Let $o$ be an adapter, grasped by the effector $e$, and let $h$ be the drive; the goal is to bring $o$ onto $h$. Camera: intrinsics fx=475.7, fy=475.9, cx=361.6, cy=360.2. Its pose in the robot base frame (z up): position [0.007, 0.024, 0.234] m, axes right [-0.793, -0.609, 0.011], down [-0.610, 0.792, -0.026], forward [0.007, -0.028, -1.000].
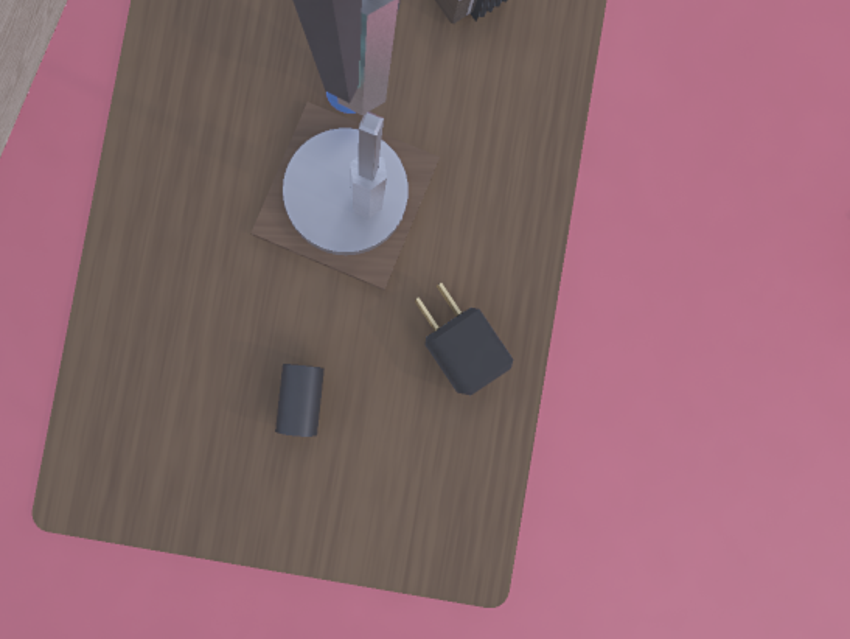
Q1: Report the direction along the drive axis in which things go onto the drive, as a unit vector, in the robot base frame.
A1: [0.00, 0.00, -1.00]

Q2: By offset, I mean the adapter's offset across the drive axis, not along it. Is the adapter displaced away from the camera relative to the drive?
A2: Yes

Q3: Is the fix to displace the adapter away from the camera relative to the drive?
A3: No

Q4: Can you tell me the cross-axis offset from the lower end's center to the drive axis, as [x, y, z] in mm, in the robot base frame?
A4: [-3.4, -1.1, 0.0]

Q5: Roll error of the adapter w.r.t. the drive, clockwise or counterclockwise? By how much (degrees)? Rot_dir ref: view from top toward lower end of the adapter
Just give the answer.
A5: clockwise, 5°

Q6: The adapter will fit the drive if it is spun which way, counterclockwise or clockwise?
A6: counterclockwise

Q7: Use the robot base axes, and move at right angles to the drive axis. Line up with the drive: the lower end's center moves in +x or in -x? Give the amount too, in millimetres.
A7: -x, 3 mm

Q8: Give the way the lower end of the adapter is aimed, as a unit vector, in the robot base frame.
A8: [-0.01, 0.04, -1.00]
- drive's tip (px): (371, 121)
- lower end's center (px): (361, 89)
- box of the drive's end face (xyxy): [360, 111, 381, 132]
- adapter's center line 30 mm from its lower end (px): (364, 4)
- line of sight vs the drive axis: 28°
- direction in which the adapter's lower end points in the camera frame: [-0.03, 0.07, 1.00]
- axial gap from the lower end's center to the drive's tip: 15 mm
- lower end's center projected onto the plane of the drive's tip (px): (360, 118)
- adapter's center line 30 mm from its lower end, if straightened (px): (362, 10)
